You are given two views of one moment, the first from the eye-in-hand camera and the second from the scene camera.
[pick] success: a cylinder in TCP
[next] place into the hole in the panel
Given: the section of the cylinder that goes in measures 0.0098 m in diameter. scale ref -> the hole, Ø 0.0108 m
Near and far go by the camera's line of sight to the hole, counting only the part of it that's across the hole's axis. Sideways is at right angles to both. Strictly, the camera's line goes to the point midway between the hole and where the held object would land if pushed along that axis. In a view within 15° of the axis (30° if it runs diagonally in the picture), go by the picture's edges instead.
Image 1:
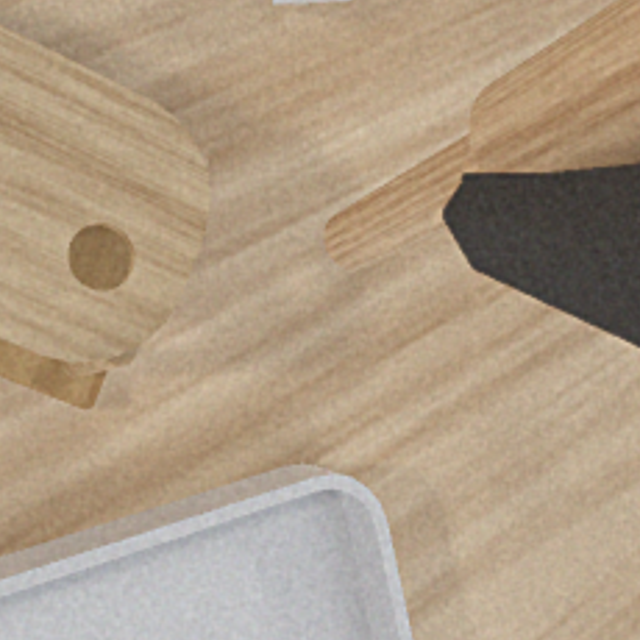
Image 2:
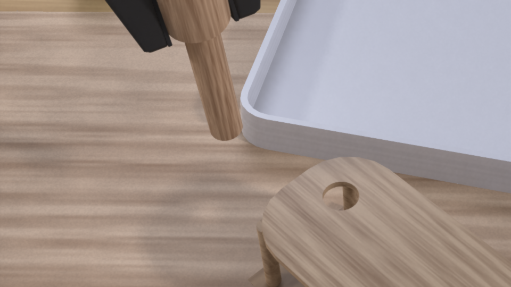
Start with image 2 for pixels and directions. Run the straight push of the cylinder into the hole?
No. Swing the cylinder's back end 2° right and 4° farther from the camera, pivoting on its tip. Move the cylinder 31 mm right and 19 mm closer to the camera. Then slide it straight in.
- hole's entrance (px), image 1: [101, 256]
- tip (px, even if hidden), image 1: [350, 241]
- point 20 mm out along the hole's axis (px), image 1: [139, 232]
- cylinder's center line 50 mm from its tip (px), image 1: [550, 132]
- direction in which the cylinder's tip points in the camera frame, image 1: [-0.40, 0.33, 0.85]
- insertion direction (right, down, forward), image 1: [-0.41, 0.26, 0.87]
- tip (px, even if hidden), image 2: [226, 128]
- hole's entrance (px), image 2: [340, 195]
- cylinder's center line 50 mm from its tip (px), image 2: [194, 7]
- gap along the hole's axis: 15 mm
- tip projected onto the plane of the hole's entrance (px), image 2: [232, 161]
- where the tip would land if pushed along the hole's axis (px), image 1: [307, 257]

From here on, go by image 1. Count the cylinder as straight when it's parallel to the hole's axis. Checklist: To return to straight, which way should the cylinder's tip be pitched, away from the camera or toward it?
The tip should be pitched 2° away from the camera.

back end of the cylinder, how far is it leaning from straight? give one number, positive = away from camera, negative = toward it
+2°

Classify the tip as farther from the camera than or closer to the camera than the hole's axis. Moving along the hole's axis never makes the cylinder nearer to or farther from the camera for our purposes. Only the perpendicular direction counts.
farther

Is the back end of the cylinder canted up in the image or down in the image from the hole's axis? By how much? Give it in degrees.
up, 4°

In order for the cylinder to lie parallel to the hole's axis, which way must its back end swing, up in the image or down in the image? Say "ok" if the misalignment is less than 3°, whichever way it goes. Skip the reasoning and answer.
down
